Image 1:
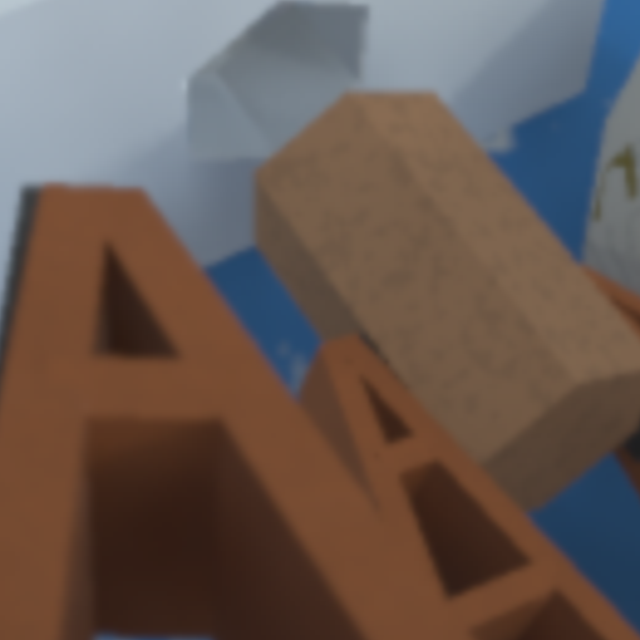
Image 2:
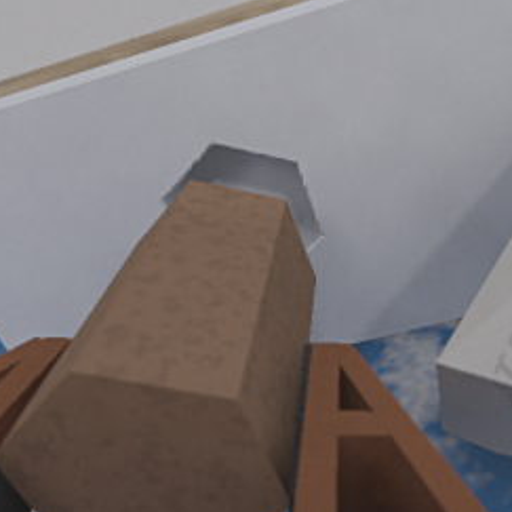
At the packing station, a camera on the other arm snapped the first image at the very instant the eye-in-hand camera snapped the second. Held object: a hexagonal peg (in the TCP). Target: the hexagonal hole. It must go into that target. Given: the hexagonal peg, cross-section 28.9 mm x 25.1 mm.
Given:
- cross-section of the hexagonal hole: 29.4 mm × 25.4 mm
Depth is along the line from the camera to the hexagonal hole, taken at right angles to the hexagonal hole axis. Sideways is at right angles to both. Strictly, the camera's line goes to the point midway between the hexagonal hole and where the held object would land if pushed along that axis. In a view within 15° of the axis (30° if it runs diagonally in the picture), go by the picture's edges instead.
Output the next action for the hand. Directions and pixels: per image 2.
It's lined up and straight, so push it straight in.
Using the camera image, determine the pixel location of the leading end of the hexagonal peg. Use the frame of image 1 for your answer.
(343, 168)
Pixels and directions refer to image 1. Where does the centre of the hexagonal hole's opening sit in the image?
(278, 82)
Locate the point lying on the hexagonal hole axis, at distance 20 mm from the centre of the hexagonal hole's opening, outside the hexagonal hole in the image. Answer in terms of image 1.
(361, 190)
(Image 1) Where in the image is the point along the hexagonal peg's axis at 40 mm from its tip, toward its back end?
(530, 414)
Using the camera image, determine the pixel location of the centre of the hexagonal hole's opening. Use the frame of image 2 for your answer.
(243, 219)
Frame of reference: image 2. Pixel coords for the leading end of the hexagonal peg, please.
(228, 260)
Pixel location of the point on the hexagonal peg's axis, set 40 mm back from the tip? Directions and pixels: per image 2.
(160, 442)
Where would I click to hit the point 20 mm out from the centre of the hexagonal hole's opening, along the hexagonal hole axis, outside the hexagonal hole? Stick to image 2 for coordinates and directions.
(224, 272)
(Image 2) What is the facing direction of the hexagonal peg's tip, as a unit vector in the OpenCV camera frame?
[-0.01, -0.49, 0.87]
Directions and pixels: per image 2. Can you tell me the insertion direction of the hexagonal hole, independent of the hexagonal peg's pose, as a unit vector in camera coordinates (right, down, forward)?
[-0.01, -0.49, 0.87]
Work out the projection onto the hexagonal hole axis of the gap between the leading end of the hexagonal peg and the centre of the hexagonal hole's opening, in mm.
16.0 mm
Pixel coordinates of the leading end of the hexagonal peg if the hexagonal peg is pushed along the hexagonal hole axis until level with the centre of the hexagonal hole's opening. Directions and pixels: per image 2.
(243, 218)
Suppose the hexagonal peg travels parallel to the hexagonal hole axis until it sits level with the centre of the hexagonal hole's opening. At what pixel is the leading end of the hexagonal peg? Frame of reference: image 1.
(278, 82)
